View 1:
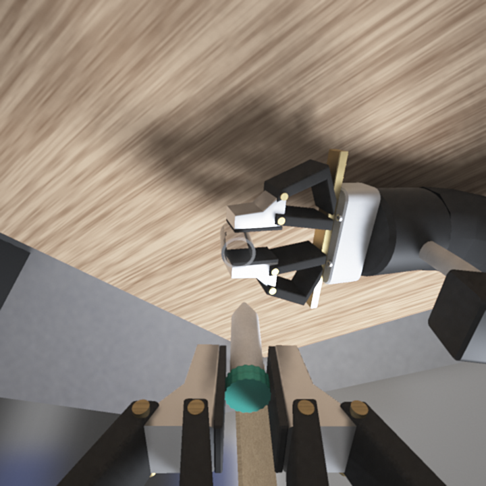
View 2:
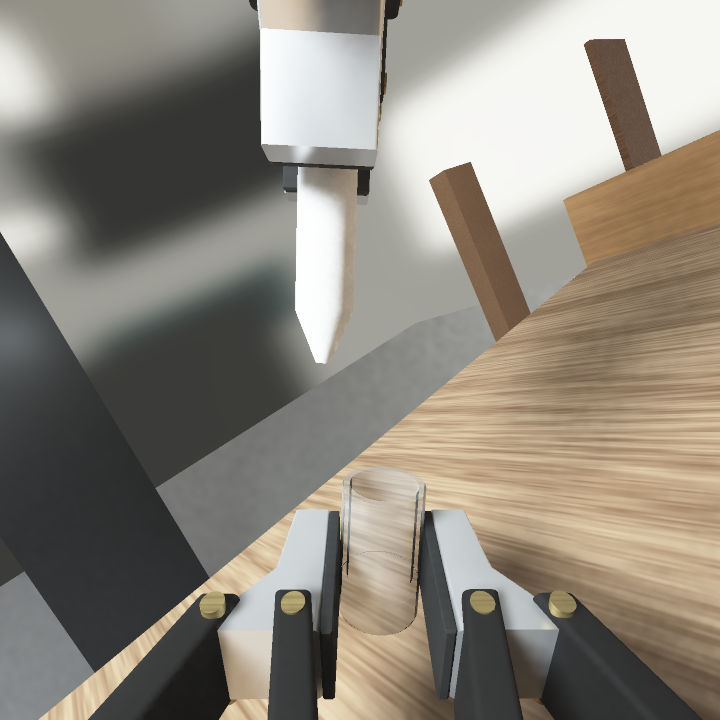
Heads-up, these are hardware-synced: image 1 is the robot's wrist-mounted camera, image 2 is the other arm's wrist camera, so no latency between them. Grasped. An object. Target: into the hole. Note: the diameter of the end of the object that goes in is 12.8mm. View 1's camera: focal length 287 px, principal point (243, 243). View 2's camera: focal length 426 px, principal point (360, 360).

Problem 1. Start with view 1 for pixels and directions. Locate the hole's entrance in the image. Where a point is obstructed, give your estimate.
(238, 253)
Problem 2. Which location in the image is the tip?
(244, 304)
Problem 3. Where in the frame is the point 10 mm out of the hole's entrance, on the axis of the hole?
(239, 260)
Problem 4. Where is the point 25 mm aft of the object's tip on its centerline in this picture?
(245, 338)
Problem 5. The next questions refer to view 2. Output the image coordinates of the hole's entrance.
(384, 483)
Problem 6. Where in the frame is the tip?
(323, 362)
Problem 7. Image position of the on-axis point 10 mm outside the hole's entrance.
(386, 444)
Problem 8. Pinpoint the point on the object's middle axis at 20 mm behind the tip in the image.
(325, 272)
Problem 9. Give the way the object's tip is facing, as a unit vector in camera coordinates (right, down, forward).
[-0.03, 0.99, 0.10]
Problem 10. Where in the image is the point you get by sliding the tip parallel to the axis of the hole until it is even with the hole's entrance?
(319, 484)
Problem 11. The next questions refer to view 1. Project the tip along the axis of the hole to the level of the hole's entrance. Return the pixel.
(239, 276)
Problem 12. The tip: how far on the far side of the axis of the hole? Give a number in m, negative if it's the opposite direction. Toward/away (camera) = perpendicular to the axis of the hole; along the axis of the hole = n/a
0.0154
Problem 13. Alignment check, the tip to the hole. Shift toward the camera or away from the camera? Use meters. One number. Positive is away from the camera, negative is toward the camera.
-0.0154
